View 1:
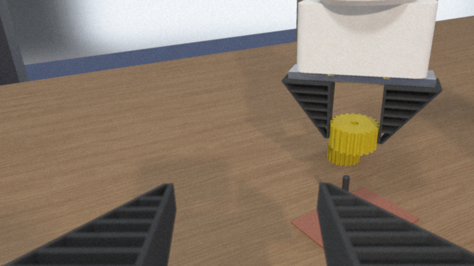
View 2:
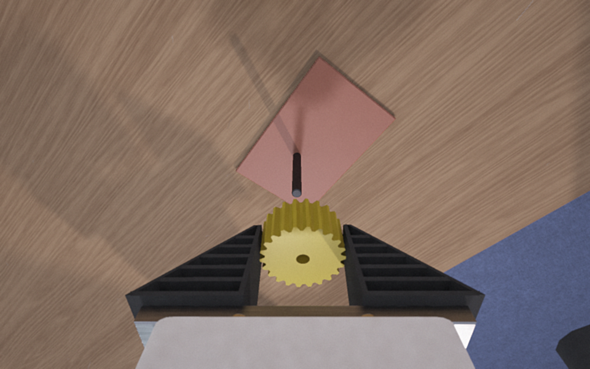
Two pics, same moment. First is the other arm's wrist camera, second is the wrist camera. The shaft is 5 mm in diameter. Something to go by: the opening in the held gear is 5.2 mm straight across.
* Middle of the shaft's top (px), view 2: (296, 193)
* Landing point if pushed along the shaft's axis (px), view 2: (301, 193)
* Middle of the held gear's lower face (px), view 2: (301, 229)
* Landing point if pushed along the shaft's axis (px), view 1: (349, 176)
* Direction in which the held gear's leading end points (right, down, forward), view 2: [0.00, -0.56, 0.83]
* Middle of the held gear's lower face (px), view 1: (352, 143)
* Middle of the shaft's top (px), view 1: (346, 176)
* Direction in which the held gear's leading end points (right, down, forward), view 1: [0.05, 0.88, 0.47]
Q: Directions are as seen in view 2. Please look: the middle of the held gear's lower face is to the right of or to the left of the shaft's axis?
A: Right
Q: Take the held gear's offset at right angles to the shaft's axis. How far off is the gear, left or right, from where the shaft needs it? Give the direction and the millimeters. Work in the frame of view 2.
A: 2.3 mm right
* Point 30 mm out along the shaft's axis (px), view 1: (349, 140)
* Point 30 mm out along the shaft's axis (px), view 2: (296, 233)
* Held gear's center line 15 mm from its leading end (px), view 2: (302, 256)
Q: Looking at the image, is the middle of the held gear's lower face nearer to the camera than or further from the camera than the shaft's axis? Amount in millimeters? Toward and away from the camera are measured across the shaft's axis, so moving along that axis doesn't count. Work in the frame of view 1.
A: Nearer, 0.2 mm
